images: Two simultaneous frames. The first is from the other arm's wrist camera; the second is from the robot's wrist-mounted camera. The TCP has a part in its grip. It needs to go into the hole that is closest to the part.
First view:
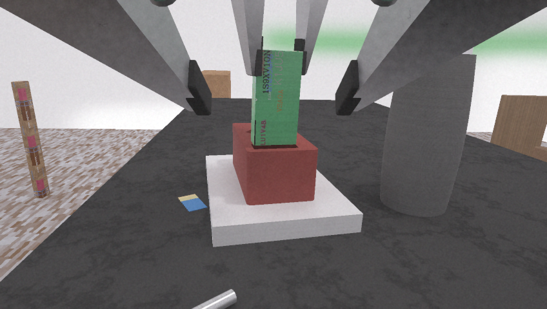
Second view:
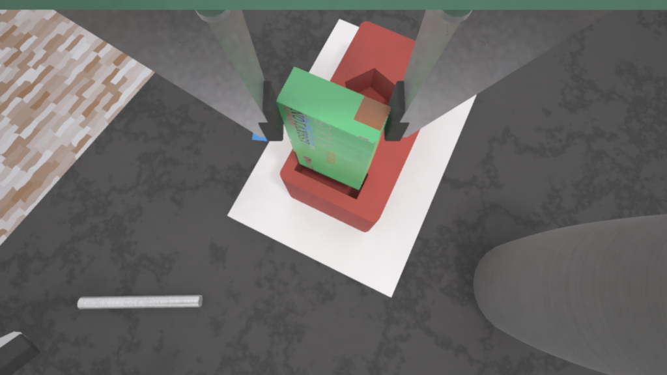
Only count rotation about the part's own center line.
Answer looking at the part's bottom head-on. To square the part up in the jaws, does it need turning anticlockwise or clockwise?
clockwise

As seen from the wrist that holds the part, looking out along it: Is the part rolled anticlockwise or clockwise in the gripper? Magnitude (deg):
clockwise, 25 deg

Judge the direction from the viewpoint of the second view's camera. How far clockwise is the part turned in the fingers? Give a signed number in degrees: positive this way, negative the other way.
25

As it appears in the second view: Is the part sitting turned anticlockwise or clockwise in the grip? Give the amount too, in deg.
clockwise, 25 deg
